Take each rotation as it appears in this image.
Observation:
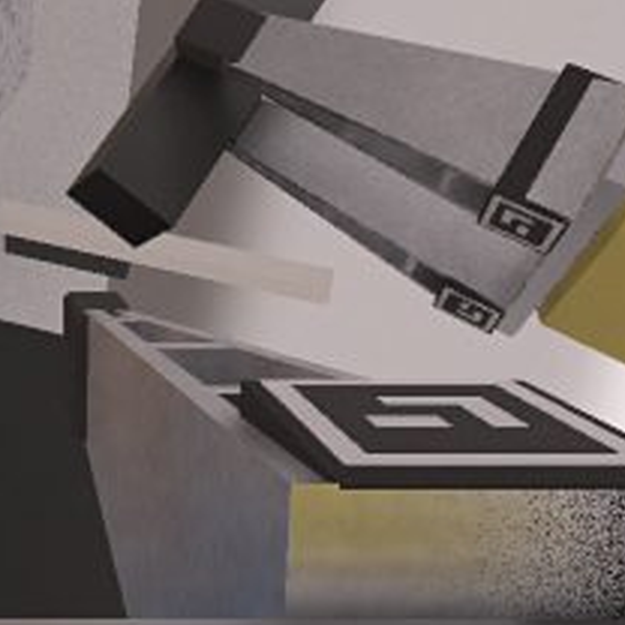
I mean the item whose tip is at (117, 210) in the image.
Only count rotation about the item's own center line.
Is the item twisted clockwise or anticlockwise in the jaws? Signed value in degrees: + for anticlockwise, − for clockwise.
-28

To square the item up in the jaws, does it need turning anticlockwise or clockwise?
anticlockwise
